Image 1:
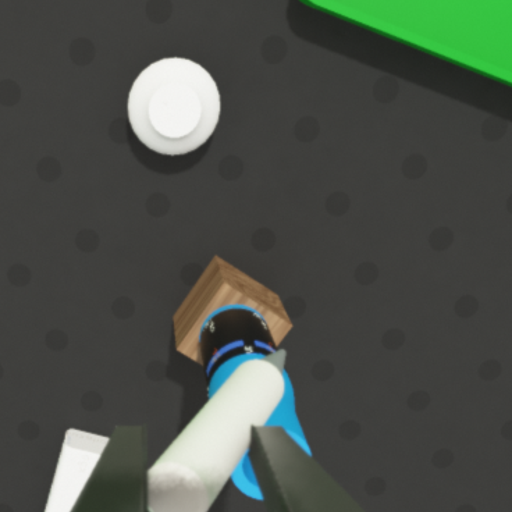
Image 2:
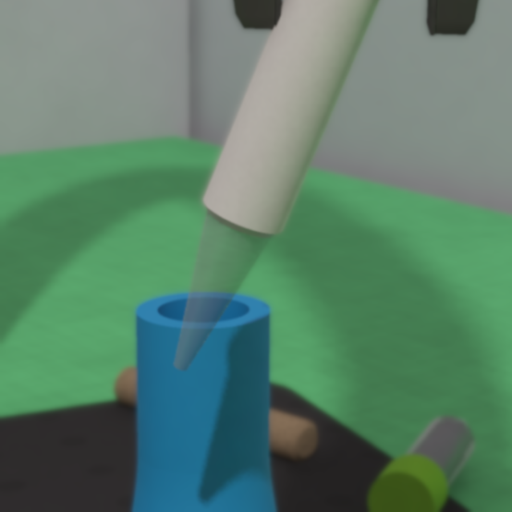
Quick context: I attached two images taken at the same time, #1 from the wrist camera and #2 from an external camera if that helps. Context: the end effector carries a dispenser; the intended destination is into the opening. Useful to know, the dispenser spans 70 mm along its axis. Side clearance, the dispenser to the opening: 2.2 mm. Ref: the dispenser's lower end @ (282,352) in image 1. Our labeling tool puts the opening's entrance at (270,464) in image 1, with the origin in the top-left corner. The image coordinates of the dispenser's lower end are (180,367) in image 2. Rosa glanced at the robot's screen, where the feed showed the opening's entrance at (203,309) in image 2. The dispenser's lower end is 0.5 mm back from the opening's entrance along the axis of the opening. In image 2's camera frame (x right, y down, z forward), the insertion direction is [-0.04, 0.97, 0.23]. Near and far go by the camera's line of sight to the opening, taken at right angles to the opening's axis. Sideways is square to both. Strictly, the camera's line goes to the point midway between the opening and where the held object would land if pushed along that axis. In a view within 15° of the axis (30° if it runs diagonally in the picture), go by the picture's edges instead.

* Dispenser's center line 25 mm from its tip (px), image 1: (252,392)
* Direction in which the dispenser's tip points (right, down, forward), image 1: [0.38, -0.34, 0.86]
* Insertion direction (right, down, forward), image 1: [0.02, -0.40, 0.92]
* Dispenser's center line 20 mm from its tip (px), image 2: (240,222)
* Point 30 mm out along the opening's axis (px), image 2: (203,97)
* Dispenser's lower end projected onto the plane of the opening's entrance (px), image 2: (180,370)
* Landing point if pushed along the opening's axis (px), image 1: (281,352)
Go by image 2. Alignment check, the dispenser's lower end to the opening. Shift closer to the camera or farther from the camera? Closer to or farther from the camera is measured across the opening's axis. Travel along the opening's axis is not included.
Farther
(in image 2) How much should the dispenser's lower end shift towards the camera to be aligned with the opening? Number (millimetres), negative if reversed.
-27
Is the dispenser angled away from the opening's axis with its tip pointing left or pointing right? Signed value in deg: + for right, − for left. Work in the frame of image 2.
-21
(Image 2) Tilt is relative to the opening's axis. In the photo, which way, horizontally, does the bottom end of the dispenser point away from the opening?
Left
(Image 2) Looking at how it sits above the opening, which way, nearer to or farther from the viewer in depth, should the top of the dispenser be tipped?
Away from the viewer
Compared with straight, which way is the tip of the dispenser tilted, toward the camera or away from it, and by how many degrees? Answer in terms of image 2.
Away from the camera, 4°
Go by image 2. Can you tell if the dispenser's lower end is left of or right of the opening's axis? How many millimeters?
3 mm left
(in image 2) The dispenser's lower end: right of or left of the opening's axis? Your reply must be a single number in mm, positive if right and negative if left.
-3
